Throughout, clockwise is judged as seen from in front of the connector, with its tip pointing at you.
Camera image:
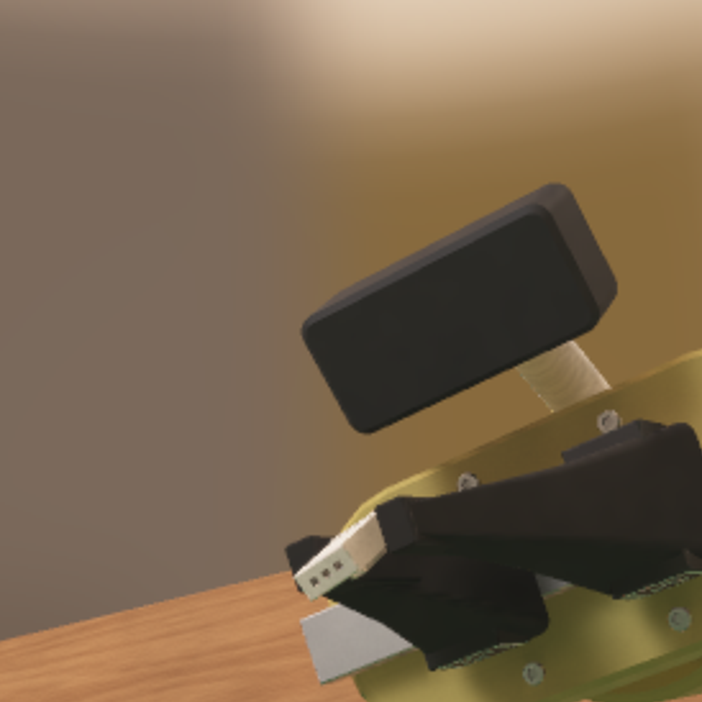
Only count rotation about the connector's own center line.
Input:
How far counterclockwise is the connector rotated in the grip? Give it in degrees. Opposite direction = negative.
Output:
9

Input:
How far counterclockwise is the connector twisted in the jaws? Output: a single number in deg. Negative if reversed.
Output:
9
